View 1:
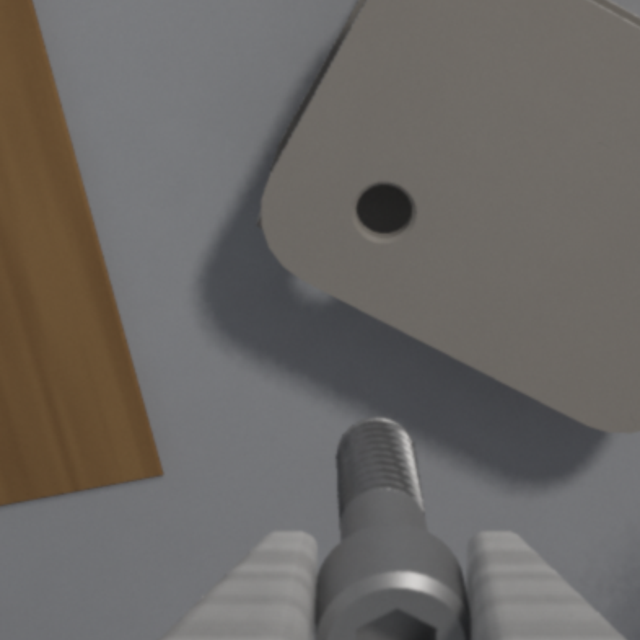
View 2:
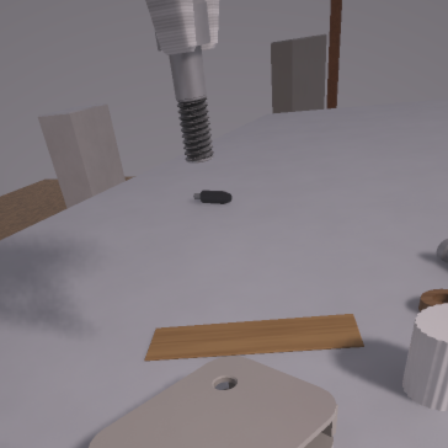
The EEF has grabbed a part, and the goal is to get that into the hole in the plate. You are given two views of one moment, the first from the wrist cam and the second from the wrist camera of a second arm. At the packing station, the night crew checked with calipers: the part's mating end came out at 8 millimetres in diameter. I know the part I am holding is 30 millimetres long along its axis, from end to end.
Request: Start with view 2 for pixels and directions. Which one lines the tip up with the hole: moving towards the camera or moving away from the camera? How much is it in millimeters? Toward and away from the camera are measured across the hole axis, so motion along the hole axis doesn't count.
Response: 0 mm
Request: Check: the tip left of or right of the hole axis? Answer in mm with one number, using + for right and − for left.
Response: 1
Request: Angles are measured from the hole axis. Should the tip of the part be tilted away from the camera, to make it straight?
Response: No
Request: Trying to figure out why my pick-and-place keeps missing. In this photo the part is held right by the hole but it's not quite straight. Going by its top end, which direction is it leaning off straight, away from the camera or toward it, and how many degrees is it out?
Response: Toward the camera, 4°
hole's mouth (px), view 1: (384, 212)
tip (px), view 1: (375, 451)
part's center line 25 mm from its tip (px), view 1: (391, 609)
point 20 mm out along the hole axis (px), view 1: (383, 262)
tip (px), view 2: (199, 159)
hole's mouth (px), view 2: (224, 382)
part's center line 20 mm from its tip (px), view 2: (186, 60)
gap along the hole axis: 73 mm
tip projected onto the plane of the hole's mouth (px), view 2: (228, 382)
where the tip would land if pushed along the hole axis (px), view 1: (381, 205)
